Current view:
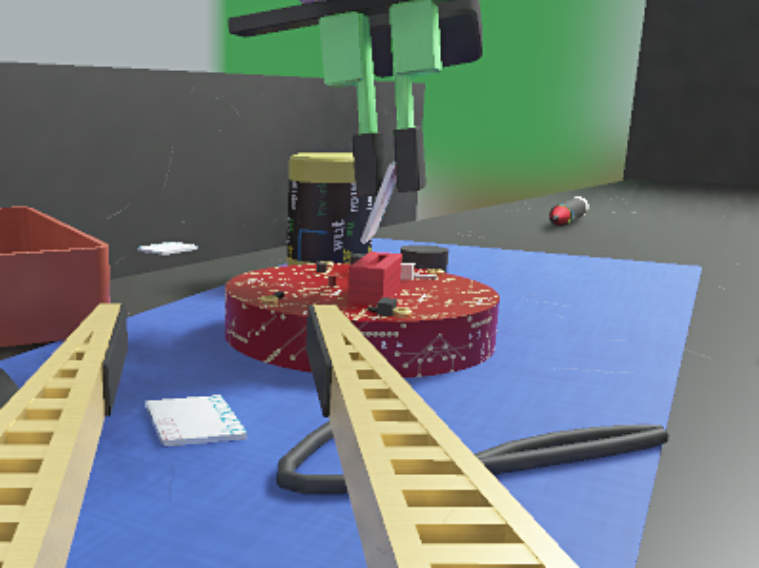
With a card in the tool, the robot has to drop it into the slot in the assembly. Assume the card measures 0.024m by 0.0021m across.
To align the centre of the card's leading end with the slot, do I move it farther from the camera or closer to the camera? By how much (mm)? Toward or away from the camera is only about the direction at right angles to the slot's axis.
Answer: Can't tell exactly from this view: somewhere between 28 mm closer and 10 mm closer. A closer look or another angle would help.
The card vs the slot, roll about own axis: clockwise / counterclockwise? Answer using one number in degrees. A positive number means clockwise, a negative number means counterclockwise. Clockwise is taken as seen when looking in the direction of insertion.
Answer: -2
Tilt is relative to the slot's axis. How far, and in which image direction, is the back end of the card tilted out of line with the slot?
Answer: 17° to the right
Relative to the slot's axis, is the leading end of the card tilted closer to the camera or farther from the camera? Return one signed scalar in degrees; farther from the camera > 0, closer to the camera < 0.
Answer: 6
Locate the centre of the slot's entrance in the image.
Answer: [376, 259]
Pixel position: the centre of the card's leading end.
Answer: [368, 237]
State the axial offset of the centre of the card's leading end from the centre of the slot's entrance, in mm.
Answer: 6 mm
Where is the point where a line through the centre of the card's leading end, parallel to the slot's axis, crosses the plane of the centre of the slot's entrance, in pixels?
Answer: [367, 252]
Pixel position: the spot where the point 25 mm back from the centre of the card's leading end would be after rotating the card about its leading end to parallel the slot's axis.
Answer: [371, 174]
